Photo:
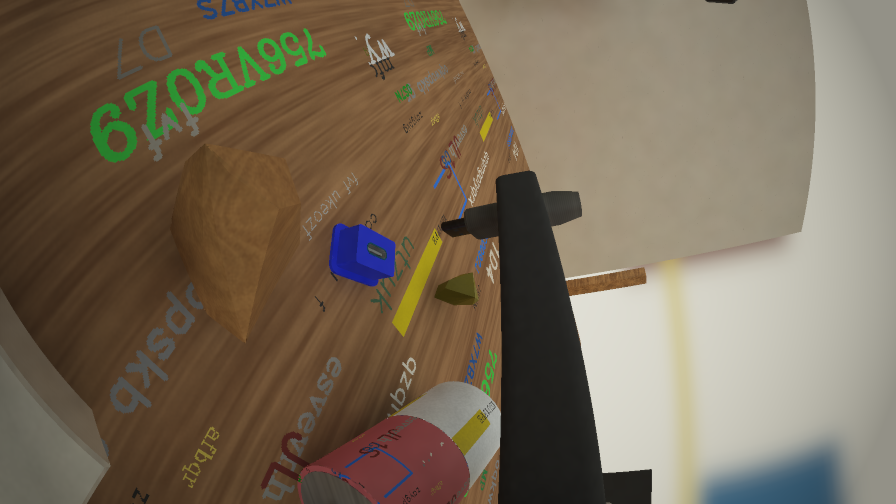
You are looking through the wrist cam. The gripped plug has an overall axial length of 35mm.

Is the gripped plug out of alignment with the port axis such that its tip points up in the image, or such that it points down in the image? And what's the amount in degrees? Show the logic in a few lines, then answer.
Tip at (446, 230)
30 mm back along its center line: (560, 207)
If it were straight, that would be at (558, 205)
The difference has a component of 2.7 px down in the image
At about 4.17 px/mm, that's 2.7 / 4.17 = 0.6 mm
Its back end leans asin(0.6 / 30) = 1° that way, so its tip points up in the image
Final answer: 1° up

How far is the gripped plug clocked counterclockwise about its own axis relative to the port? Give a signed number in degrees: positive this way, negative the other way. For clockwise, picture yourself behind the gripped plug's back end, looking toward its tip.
6

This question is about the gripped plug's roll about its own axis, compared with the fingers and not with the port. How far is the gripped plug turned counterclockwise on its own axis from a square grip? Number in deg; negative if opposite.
18

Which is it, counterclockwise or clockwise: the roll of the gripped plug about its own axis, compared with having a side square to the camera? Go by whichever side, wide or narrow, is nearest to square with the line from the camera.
Clockwise

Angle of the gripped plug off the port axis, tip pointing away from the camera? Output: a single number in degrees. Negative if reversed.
-6

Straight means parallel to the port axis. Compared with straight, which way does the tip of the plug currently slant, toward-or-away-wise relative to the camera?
Toward the camera
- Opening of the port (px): (377, 251)
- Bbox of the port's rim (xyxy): [368, 244, 386, 258]
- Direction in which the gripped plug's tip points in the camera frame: [-0.92, 0.17, 0.35]
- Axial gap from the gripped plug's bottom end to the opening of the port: 24.0 mm
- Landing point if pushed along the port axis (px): (376, 246)
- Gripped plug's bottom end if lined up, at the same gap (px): (447, 235)
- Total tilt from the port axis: 6°
